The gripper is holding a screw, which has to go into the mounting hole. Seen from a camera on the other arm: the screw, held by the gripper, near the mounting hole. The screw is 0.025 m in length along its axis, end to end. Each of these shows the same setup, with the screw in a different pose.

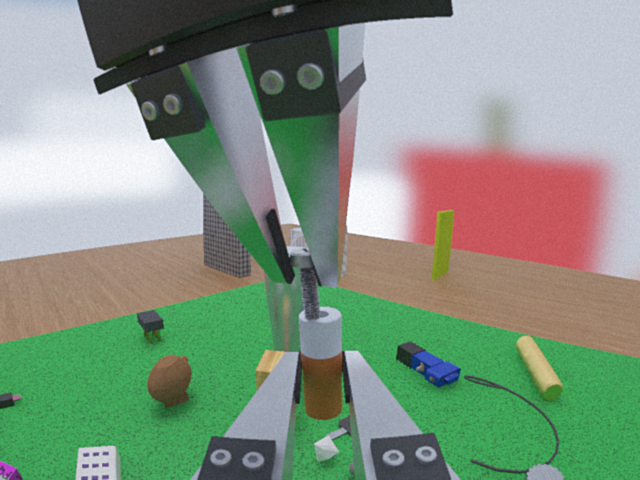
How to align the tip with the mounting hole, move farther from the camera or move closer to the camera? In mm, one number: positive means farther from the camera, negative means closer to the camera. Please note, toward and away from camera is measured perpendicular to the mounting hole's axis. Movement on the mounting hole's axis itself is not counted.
7.8
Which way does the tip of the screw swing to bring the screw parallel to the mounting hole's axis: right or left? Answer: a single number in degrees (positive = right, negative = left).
-3
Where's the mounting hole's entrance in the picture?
(319, 314)
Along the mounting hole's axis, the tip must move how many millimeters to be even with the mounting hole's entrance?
1.9 mm

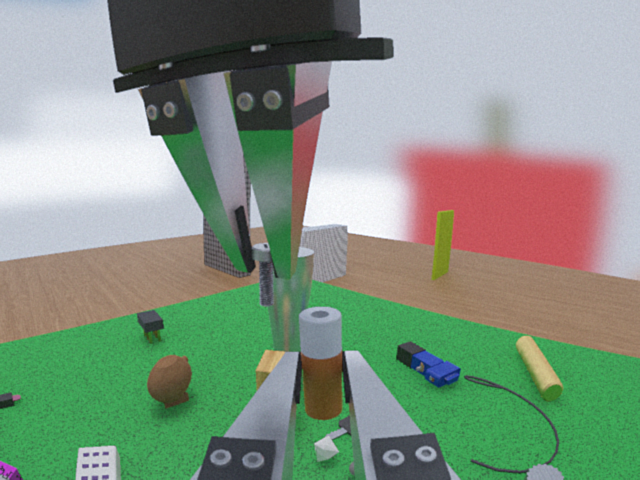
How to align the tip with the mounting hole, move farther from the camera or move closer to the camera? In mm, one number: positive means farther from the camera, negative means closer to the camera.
-13.7
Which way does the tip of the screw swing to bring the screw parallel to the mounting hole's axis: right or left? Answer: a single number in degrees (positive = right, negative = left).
4
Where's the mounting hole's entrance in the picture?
(319, 314)
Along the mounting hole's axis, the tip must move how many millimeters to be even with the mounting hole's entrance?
0.4 mm

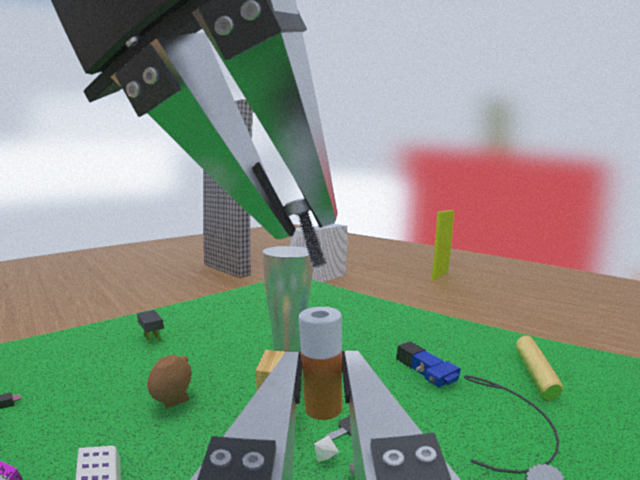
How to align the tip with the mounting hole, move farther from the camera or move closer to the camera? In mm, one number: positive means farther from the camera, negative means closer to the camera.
2.5
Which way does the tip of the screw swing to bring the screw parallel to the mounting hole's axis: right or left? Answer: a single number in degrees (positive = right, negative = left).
-15
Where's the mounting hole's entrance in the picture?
(319, 314)
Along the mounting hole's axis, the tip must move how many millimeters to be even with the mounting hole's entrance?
20.0 mm

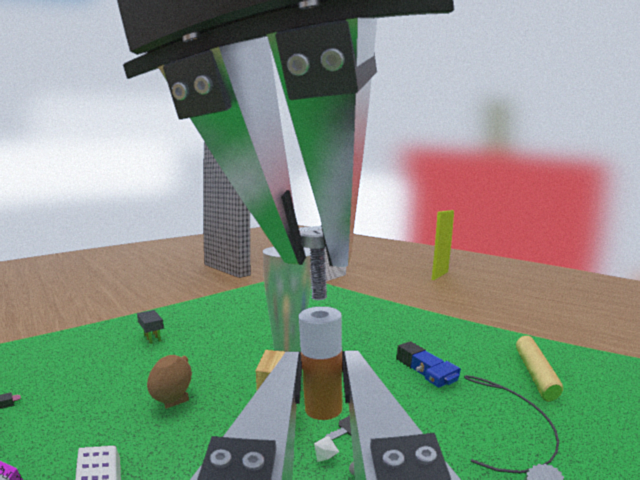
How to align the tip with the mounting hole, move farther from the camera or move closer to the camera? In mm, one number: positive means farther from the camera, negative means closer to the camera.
0.0
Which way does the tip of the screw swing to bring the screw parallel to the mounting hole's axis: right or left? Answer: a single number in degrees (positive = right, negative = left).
0
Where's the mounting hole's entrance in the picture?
(319, 314)
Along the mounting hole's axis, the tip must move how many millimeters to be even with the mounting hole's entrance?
6.8 mm

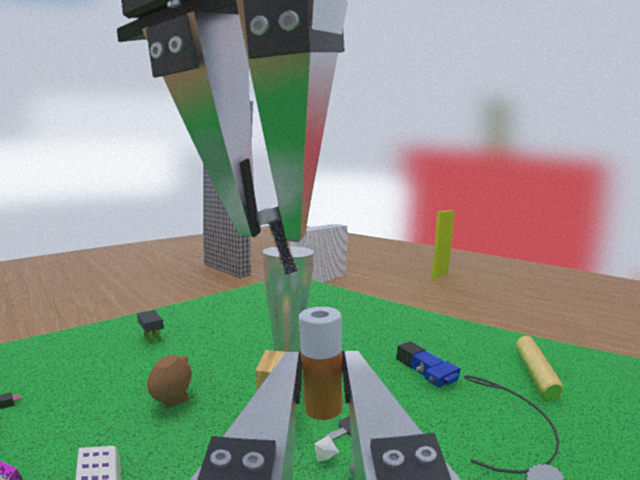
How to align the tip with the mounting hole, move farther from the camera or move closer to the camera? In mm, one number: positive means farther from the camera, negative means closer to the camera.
2.1
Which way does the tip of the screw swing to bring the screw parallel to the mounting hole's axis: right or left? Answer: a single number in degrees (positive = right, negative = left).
-16
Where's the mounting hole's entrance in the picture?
(319, 314)
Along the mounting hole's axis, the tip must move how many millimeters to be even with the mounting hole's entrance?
17.4 mm

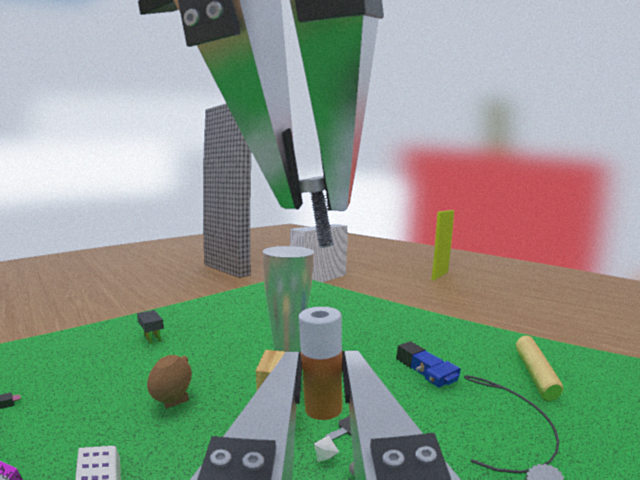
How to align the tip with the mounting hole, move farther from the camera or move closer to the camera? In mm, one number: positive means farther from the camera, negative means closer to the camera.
1.1
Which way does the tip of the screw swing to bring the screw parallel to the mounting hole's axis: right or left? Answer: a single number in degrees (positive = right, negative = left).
-8
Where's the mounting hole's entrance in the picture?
(319, 314)
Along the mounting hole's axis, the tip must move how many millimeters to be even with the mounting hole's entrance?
27.0 mm

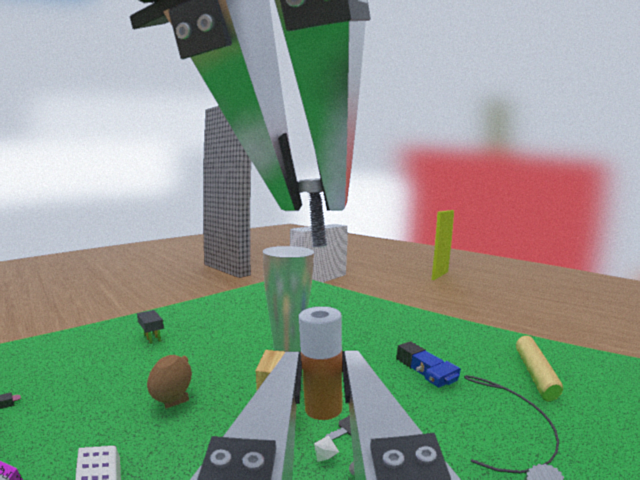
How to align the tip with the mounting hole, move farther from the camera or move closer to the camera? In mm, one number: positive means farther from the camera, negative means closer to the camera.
-2.1
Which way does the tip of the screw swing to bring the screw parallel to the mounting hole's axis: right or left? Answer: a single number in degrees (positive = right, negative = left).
-3
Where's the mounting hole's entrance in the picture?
(319, 314)
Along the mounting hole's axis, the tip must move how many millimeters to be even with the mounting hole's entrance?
26.3 mm

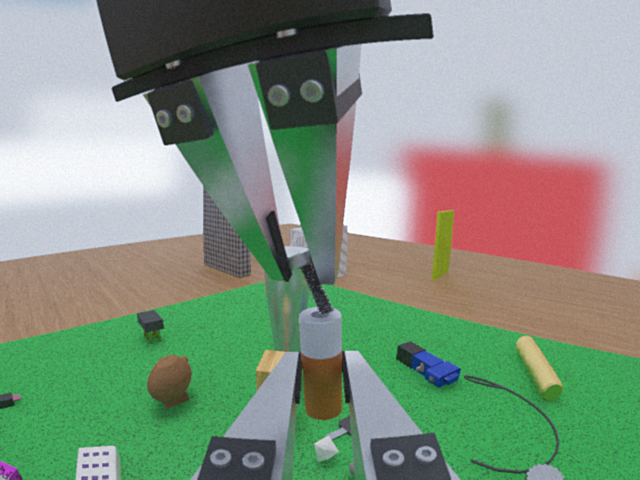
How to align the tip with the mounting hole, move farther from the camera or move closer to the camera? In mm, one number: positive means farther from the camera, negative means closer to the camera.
3.0
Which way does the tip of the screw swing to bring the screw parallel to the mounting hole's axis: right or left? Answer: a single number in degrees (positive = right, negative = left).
-23
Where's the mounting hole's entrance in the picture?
(319, 314)
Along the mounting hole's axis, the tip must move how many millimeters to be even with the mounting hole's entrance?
1.4 mm
